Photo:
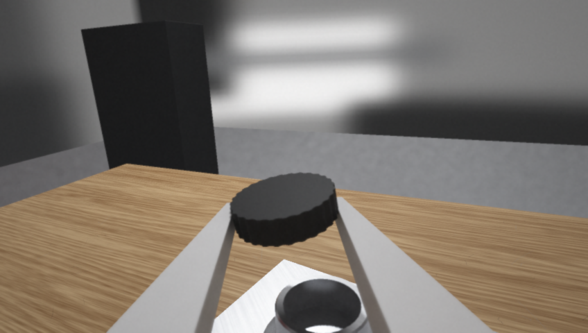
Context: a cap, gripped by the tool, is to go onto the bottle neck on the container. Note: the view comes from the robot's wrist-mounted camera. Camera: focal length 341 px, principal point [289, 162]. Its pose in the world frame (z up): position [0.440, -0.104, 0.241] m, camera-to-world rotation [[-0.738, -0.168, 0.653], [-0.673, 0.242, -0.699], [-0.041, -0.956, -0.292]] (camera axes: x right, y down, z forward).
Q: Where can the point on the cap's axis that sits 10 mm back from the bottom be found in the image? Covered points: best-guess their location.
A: [282, 197]
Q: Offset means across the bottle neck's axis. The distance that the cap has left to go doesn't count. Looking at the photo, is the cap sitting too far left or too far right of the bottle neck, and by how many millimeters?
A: Too far left, 14.1 mm
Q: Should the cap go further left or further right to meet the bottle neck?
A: right
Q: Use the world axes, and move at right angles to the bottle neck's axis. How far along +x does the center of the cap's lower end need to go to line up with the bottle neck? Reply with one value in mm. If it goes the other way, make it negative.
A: -21.6
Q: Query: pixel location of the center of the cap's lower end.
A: [287, 217]
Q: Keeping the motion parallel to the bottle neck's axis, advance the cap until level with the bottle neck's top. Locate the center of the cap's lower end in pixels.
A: [289, 279]
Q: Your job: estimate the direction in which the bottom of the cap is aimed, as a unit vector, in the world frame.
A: [-0.09, -0.12, -0.99]
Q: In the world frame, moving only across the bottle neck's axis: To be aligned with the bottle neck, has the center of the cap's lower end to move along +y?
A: Yes
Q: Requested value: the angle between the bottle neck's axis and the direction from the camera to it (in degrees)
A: 51°
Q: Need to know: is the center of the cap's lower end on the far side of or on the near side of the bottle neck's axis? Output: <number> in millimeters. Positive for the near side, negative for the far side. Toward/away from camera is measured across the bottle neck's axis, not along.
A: -16.7
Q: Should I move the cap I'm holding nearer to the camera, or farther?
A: I should move it nearer.
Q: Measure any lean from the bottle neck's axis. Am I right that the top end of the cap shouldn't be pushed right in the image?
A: No
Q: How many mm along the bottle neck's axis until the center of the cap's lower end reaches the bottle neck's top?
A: 32.8 mm
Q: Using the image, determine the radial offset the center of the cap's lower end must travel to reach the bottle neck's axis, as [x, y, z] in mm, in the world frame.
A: [-21.6, 3.3, 0.0]
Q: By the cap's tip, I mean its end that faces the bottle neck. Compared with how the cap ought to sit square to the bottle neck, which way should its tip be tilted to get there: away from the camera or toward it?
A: Toward it
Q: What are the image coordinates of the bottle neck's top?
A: [321, 302]
